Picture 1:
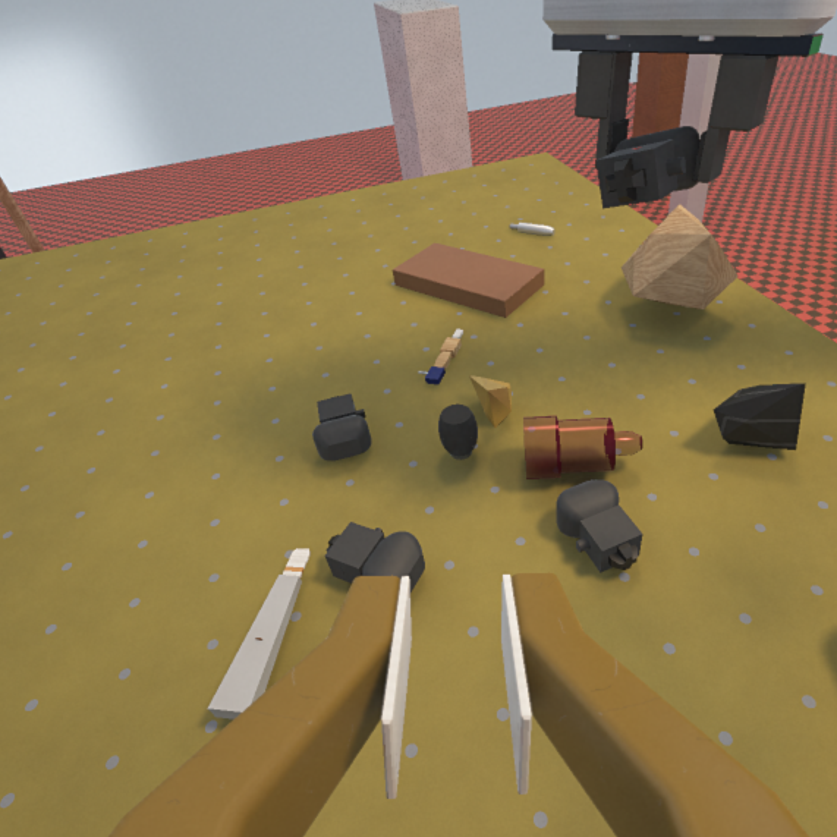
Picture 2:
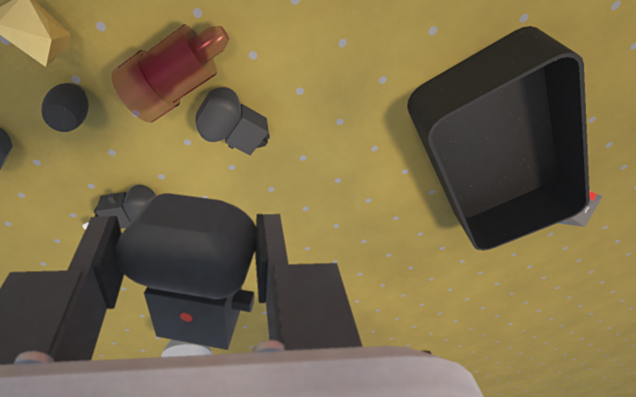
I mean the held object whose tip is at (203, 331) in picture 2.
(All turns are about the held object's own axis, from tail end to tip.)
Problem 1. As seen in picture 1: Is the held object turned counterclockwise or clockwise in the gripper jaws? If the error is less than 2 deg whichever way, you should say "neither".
Counterclockwise

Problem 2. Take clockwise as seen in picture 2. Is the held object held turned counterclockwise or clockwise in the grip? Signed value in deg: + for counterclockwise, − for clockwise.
-16

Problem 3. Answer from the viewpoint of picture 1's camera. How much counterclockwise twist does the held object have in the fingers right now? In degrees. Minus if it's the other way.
16

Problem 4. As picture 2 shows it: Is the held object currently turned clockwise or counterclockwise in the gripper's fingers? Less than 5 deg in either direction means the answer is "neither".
Clockwise
